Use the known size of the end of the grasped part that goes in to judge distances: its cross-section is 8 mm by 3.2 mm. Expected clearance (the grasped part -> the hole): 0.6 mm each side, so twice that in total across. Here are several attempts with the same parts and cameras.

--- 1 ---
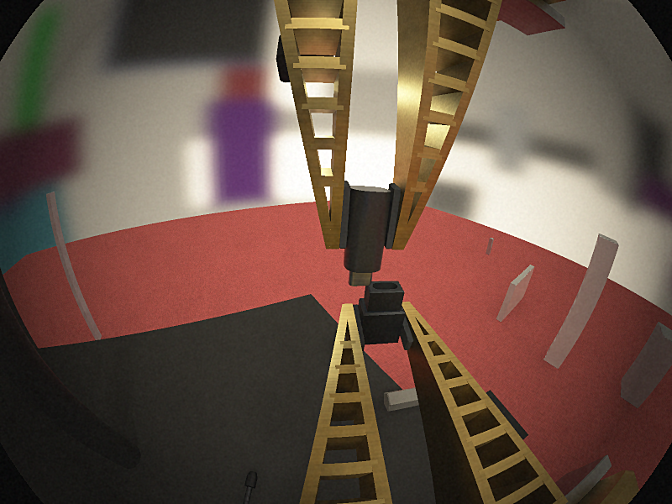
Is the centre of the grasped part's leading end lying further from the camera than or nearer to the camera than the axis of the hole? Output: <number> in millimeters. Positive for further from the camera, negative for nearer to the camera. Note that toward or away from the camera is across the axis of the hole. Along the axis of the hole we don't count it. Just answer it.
-2.6

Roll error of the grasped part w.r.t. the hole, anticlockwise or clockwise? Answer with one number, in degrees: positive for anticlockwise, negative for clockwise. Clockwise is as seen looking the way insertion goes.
+5

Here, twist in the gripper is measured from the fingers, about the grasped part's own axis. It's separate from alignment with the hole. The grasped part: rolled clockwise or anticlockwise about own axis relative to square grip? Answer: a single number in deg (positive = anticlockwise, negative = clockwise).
+5
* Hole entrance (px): (385, 285)
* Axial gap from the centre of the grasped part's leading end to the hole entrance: 1.2 mm

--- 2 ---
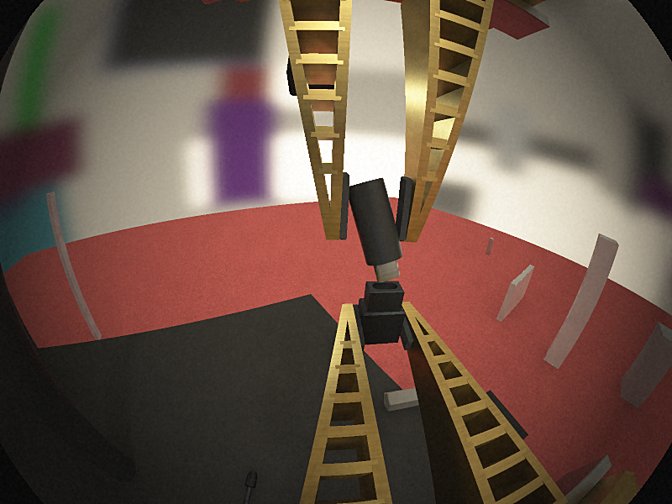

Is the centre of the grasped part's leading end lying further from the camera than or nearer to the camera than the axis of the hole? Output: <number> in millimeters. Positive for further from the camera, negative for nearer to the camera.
-2.5

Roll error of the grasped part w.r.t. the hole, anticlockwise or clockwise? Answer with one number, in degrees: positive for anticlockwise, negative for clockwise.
-2

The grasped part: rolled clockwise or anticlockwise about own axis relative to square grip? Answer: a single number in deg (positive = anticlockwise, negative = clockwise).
-2
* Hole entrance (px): (385, 285)
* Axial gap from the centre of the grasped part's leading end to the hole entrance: 4.6 mm

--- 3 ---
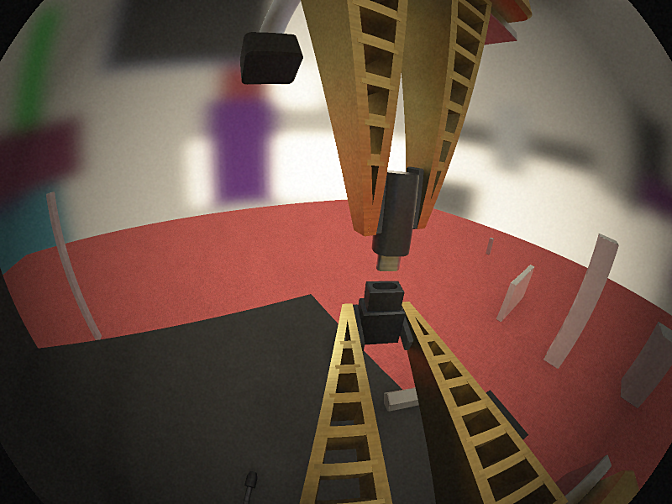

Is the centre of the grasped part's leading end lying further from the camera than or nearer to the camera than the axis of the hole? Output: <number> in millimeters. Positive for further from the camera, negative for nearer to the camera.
0.0

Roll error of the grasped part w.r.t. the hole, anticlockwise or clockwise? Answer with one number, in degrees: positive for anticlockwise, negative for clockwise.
0

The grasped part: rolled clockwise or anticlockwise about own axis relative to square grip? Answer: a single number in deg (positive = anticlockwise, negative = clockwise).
-22
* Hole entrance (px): (385, 285)
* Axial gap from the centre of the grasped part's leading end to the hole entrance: 6.6 mm

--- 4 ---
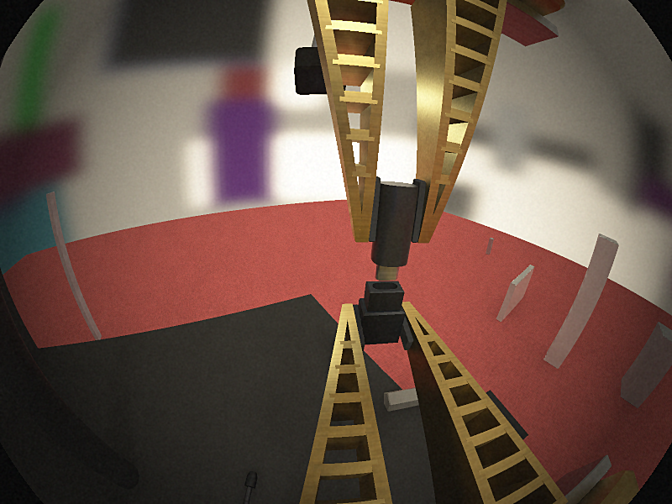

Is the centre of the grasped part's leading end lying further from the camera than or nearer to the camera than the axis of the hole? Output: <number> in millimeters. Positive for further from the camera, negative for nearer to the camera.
0.0

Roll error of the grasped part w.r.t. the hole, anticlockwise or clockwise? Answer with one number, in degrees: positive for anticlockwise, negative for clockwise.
0

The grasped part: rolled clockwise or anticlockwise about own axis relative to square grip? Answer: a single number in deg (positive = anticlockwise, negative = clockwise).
0
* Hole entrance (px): (385, 285)
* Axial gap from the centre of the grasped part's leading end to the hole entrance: 3.1 mm

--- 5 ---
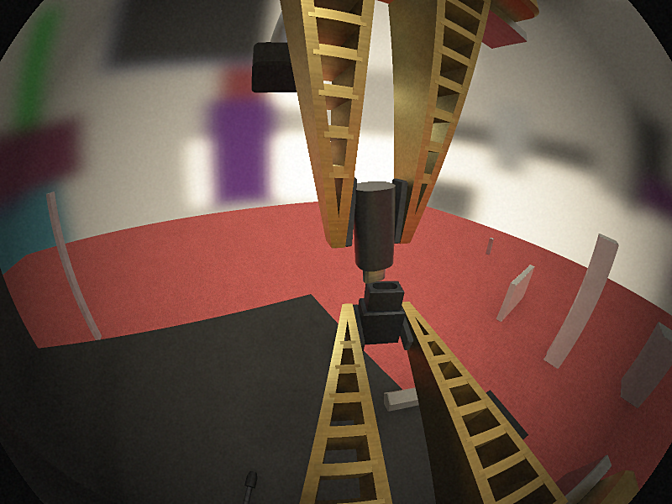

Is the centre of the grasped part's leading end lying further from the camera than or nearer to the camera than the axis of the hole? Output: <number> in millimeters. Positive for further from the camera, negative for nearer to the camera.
-1.4

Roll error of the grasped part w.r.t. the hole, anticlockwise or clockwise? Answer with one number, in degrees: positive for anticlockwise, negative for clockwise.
+14

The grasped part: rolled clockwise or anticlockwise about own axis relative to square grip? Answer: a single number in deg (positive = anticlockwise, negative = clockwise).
0
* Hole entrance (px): (385, 285)
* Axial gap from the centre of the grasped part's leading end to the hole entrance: 2.9 mm

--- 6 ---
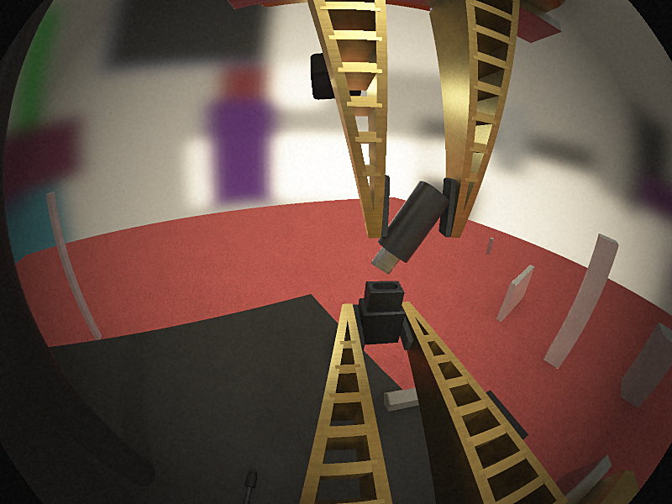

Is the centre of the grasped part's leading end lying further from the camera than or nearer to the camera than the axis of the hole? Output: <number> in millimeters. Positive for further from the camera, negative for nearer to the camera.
+1.2

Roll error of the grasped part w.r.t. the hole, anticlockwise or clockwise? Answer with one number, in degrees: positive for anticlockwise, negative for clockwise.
-2

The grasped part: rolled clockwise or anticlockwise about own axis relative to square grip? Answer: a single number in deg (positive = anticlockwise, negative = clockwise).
+4
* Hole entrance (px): (385, 285)
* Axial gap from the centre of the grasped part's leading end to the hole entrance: 6.0 mm

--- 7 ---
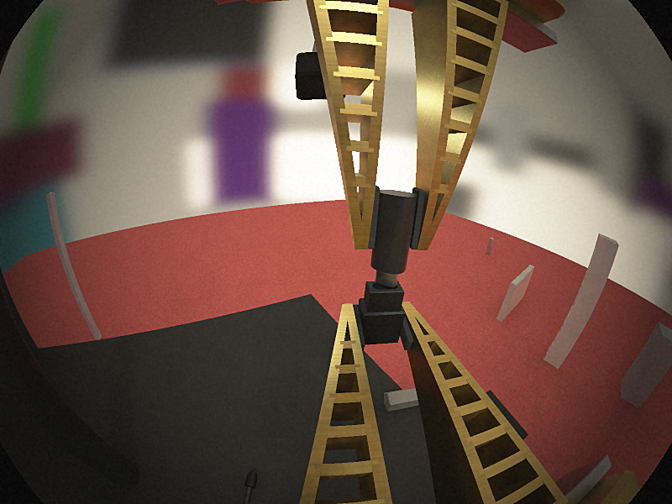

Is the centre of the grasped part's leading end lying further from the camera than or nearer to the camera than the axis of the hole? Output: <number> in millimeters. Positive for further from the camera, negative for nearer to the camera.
+1.5

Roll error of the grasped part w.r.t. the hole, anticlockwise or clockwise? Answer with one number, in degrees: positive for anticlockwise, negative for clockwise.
-32

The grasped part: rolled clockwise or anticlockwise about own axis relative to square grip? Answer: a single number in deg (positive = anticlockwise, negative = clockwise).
-32
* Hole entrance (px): (385, 285)
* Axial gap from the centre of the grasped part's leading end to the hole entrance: 0.2 mm
